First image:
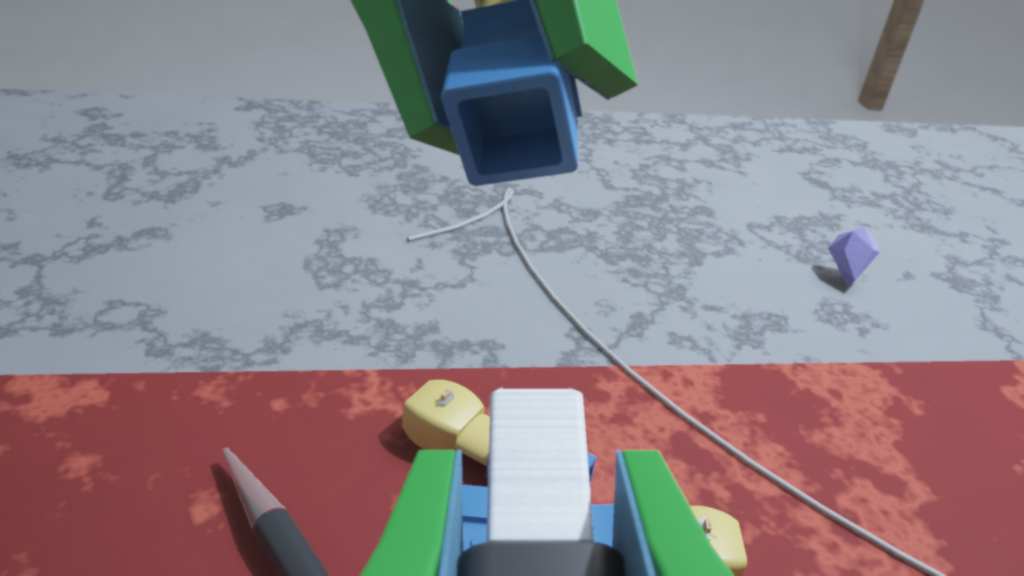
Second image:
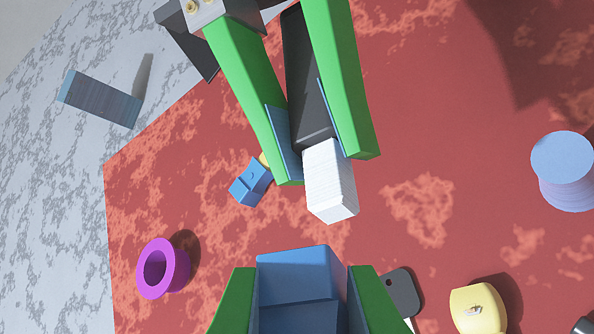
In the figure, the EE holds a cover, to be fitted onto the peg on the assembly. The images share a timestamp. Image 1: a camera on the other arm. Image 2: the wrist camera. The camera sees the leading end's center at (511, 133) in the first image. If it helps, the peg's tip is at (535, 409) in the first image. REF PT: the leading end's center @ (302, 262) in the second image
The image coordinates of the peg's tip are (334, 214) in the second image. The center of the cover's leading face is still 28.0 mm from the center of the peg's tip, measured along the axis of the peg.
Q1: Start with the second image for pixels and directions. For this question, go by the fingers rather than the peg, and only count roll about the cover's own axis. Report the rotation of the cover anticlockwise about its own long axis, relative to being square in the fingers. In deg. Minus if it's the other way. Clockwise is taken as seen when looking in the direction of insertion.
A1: 19.8
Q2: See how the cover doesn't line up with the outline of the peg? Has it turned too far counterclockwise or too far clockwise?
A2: clockwise
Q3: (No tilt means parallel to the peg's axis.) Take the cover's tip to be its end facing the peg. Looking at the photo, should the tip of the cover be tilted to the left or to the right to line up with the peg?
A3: To the left.
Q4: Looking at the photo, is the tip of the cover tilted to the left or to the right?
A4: To the right.
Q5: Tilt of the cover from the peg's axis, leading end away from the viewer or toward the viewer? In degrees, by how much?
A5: 1.8 deg toward
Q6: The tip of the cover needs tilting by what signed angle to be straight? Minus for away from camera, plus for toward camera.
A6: -1.8°
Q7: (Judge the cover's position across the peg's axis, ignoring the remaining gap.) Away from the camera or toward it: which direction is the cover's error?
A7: Toward the camera.
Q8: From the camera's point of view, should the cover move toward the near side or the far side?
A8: Toward the far side.
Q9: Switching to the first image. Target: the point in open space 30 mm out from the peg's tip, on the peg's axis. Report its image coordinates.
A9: (531, 273)
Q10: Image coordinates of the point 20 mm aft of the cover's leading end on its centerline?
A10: (519, 66)
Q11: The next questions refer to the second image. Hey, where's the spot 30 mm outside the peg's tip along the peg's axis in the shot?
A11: (347, 305)
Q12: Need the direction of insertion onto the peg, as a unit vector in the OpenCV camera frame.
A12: [-0.07, -0.81, 0.58]
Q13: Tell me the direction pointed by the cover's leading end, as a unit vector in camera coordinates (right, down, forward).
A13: [-0.02, -0.84, 0.55]
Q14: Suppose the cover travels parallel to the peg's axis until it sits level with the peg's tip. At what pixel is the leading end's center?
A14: (294, 167)
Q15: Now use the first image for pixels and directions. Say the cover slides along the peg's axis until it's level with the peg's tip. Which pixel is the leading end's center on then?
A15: (511, 260)
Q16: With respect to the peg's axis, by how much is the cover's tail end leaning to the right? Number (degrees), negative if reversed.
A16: 3.7
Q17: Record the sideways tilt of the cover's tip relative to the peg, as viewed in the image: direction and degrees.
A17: Left, 3.7°
